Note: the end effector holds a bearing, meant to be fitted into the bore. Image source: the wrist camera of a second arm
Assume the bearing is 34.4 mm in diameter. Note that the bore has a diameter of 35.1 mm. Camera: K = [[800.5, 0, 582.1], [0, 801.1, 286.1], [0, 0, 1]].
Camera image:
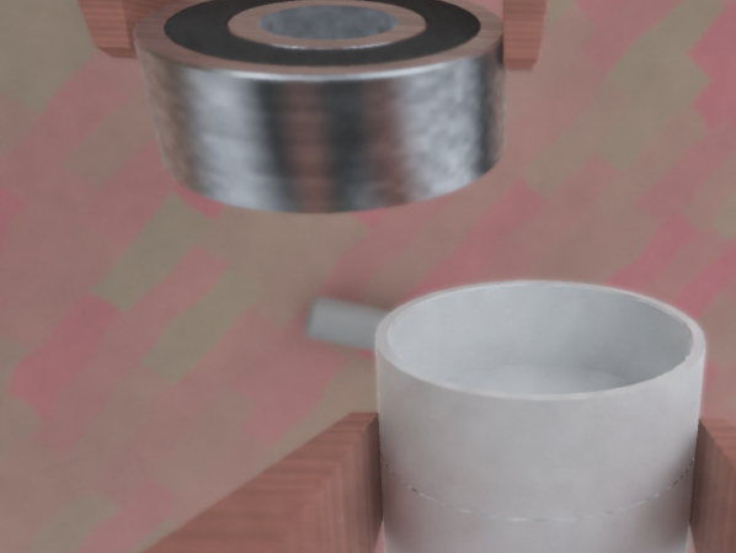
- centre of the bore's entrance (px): [542, 328]
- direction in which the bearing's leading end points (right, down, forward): [-0.06, 0.85, 0.53]
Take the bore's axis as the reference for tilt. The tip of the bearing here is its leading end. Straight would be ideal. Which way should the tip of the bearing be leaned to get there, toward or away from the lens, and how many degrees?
Toward the lens, 14°
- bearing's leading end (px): [342, 139]
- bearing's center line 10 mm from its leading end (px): [332, 43]
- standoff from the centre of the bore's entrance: 22 mm
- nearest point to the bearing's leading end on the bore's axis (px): [546, 142]
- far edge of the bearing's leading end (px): [356, 86]
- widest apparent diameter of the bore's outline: 301 px
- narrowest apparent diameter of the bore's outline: 108 px
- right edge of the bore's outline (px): [685, 325]
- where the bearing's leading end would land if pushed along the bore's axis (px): [352, 332]
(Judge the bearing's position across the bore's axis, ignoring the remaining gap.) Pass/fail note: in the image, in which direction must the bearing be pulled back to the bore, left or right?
Right
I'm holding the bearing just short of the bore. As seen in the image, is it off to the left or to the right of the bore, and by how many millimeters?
To the left, 22 mm
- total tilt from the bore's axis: 14°
